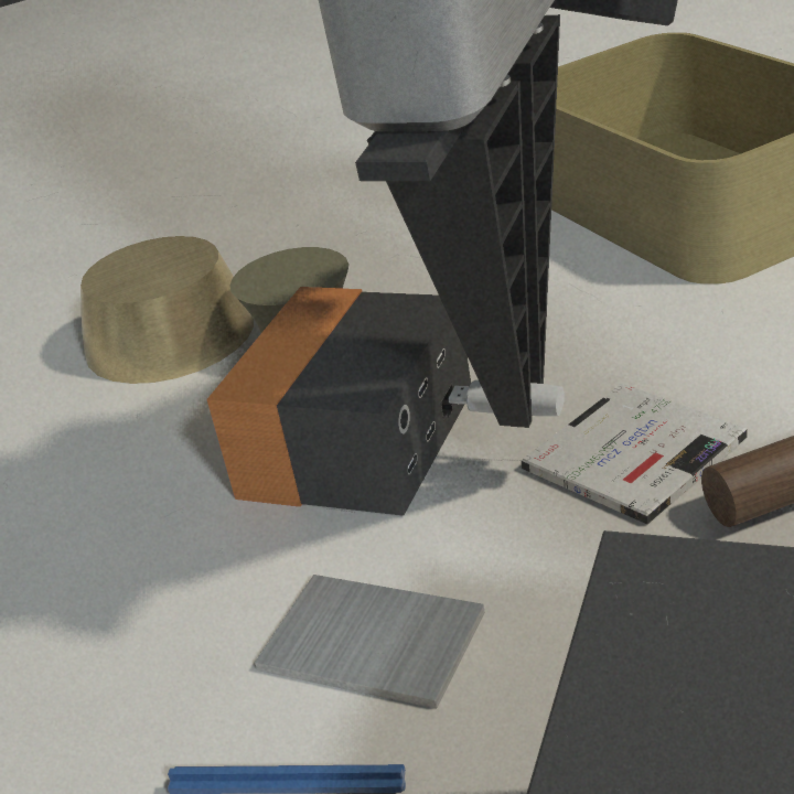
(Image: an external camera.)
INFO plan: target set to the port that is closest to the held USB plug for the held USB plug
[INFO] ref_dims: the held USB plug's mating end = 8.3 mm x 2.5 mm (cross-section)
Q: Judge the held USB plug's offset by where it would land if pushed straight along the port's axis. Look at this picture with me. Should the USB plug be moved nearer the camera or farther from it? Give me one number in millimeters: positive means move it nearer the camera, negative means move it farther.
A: -2.3 mm
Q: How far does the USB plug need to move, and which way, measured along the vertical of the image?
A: 1.5 mm toward the top
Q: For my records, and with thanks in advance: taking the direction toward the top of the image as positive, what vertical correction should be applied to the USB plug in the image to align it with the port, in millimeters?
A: +1.5 mm
